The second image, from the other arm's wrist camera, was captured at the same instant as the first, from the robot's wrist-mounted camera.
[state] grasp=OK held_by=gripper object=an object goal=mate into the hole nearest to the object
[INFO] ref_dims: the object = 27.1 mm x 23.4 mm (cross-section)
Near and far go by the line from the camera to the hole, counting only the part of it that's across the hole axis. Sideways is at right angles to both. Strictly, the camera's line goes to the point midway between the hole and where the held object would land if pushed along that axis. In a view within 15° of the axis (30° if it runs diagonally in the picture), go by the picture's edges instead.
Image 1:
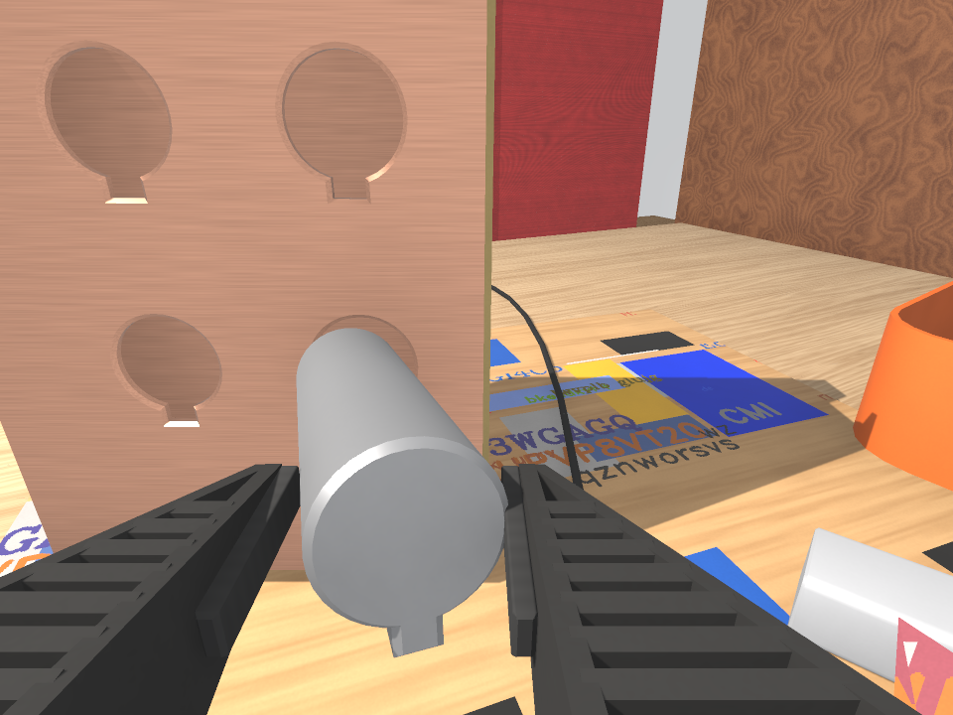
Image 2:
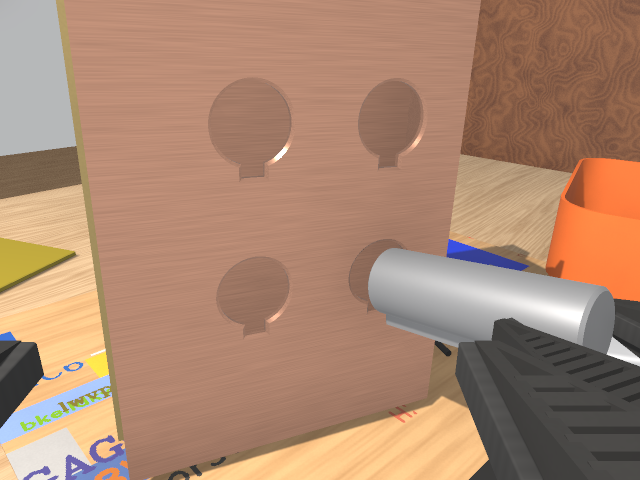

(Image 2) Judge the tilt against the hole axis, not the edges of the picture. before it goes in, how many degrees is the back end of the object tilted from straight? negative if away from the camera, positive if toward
-8°

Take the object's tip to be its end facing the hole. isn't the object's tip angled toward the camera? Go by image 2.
yes

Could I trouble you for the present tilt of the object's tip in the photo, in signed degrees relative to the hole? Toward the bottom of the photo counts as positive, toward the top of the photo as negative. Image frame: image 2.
+19°

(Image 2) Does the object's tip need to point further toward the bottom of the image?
No

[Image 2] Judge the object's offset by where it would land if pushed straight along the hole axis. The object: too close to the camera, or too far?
Too close

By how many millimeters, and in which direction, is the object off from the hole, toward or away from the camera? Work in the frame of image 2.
2 mm toward the camera

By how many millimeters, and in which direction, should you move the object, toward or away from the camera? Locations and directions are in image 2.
2 mm away from the camera
